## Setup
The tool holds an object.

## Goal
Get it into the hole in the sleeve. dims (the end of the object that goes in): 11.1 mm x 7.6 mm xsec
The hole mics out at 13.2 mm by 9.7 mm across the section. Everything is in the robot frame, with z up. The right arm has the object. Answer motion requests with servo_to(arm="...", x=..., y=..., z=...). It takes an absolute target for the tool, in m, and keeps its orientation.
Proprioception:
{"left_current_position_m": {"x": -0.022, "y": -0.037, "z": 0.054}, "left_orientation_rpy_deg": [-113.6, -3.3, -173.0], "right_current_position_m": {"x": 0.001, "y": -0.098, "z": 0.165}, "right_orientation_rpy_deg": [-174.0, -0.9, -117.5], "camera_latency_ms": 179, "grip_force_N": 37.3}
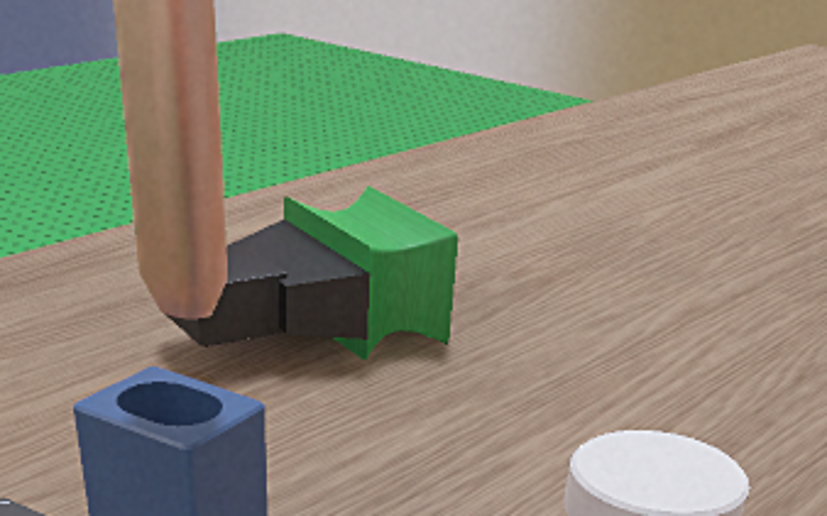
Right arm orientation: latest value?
[-174.0, -0.9, -117.5]
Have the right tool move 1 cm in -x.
servo_to(arm="right", x=-0.009, y=-0.098, z=0.165)
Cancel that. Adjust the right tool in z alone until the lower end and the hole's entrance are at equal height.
servo_to(arm="right", x=0.001, y=-0.098, z=0.155)
